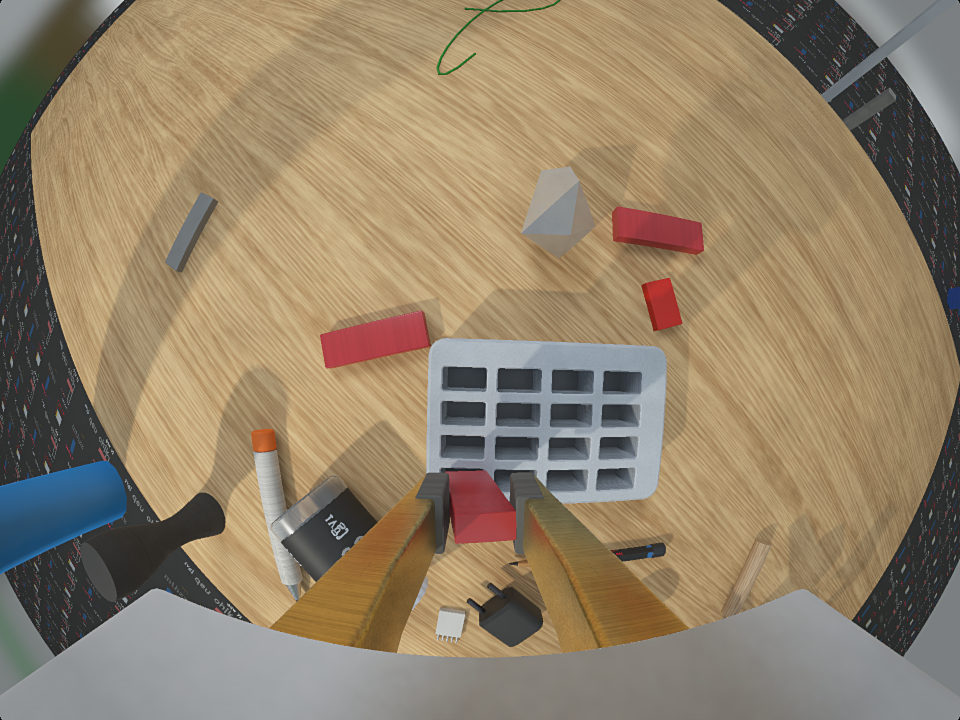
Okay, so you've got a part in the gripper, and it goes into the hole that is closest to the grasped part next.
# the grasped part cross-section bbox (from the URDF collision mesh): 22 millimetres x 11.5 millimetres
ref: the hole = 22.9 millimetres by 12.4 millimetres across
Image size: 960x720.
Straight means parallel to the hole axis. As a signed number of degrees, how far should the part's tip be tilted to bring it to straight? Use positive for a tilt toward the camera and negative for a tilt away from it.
+4°

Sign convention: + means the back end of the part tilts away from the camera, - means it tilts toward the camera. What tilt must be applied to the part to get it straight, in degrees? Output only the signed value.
+4

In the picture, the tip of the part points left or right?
left

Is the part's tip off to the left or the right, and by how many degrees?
The left, 7°

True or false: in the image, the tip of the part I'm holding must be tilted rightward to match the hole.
True

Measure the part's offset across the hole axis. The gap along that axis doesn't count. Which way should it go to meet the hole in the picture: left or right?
Left
